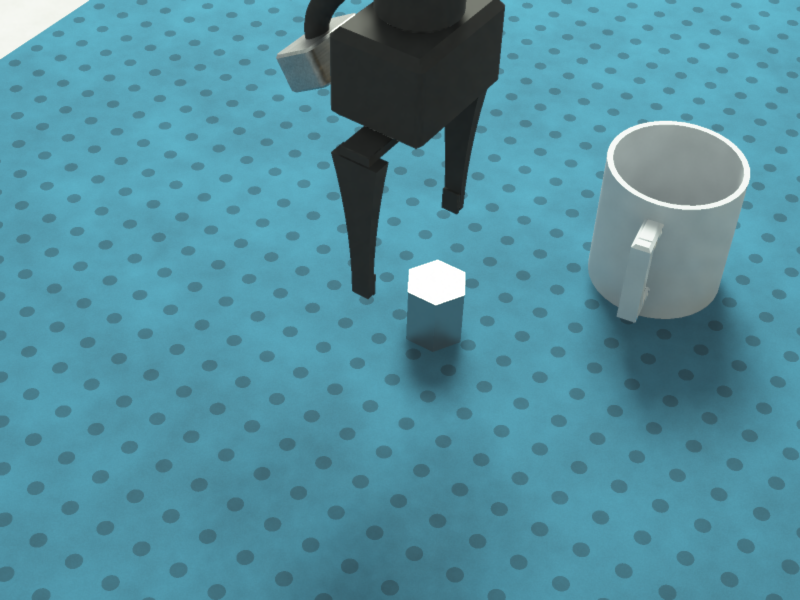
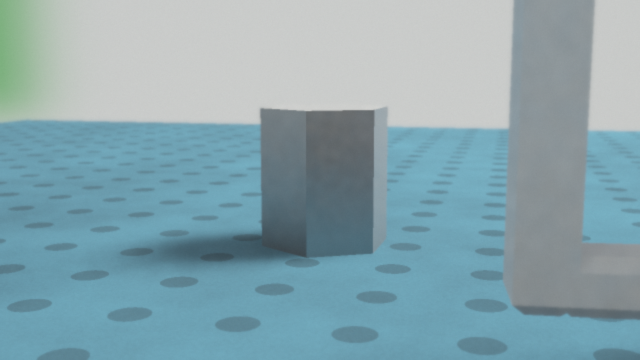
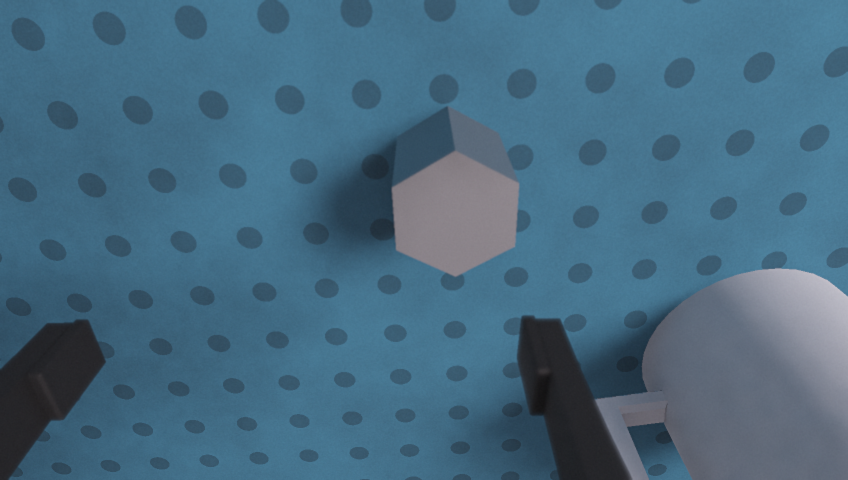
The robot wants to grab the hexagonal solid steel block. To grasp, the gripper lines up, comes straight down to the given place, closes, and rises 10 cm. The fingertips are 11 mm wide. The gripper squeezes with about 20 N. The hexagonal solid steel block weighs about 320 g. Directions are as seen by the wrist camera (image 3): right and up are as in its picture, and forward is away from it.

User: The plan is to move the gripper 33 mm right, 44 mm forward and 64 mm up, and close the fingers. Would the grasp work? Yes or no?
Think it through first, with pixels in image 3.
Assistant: Open fingertips: [315, 79] and [606, 77]
Their height above the table: 21 mm
Way in: clear.
Between the pads: nothing. They close 8 mm to the side of it.
Answer: No

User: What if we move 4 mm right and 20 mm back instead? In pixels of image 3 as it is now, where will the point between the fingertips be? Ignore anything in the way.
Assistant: [305, 362]

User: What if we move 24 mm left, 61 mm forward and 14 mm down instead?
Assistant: [274, 346]

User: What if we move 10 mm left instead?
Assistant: [259, 338]

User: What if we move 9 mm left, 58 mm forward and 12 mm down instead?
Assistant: [320, 341]

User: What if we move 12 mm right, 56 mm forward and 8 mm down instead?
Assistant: [390, 329]

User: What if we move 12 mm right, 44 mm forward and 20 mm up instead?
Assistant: [386, 237]
